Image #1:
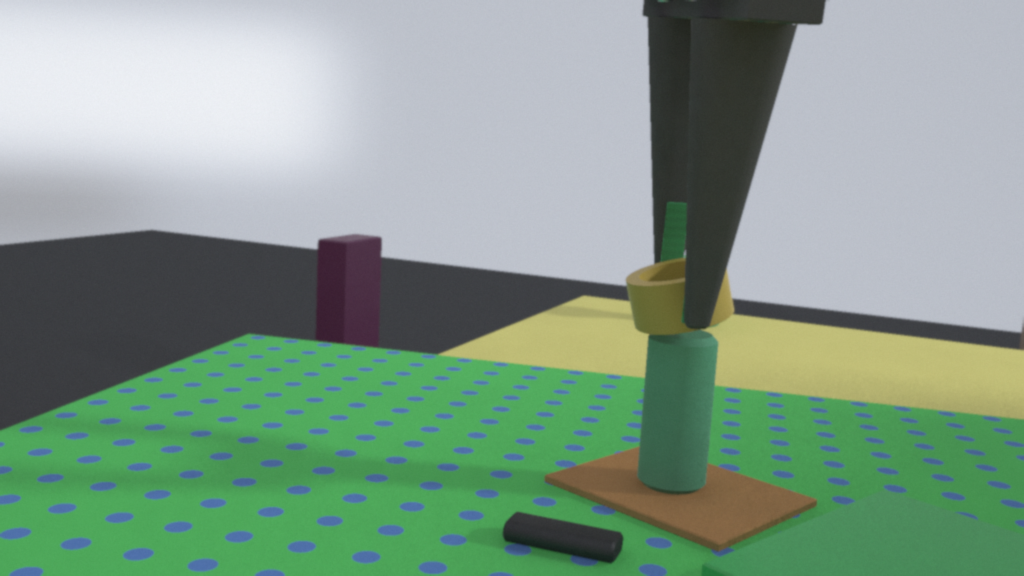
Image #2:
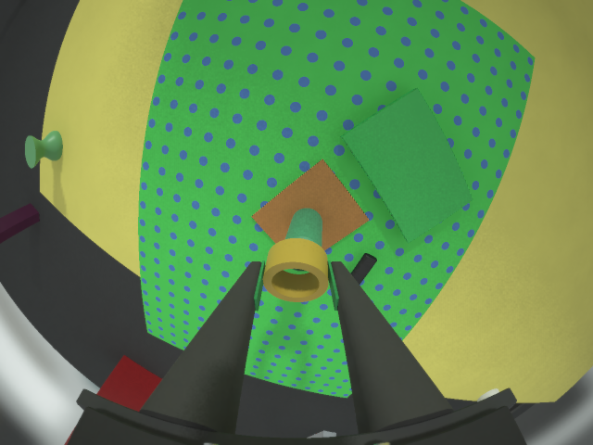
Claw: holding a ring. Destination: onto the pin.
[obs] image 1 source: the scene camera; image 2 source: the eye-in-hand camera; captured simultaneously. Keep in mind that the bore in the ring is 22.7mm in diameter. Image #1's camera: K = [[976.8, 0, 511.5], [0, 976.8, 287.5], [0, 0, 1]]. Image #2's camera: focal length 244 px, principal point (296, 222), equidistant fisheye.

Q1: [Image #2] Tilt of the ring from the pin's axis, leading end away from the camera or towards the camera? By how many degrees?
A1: 15 degrees towards
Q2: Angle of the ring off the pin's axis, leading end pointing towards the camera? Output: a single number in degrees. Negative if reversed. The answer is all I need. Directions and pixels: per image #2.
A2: 15
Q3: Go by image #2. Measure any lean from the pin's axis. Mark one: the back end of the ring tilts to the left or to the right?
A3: right
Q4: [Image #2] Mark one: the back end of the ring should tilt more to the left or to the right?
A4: left
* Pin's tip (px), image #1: (683, 332)
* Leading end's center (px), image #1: (684, 318)
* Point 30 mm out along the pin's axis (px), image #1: (691, 237)
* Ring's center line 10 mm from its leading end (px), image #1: (678, 288)
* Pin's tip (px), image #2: (300, 256)
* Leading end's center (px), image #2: (297, 260)
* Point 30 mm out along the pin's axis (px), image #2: (294, 291)
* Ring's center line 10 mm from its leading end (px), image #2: (296, 275)
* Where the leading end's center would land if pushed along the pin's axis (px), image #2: (298, 256)
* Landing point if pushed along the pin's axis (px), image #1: (682, 331)
